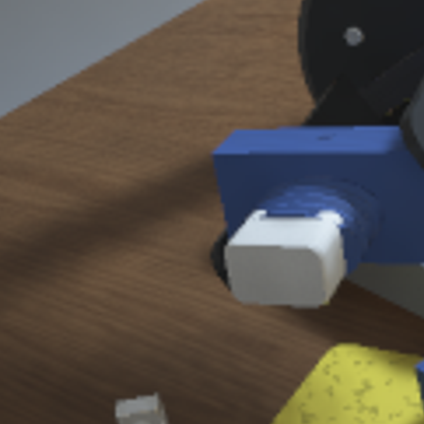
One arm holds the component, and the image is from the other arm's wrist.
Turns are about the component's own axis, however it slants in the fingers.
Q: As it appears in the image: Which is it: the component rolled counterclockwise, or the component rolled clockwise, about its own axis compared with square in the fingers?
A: clockwise
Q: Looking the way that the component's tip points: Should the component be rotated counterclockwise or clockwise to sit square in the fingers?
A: clockwise
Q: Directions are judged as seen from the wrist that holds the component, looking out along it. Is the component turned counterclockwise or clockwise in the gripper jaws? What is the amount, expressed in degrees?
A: counterclockwise, 32°
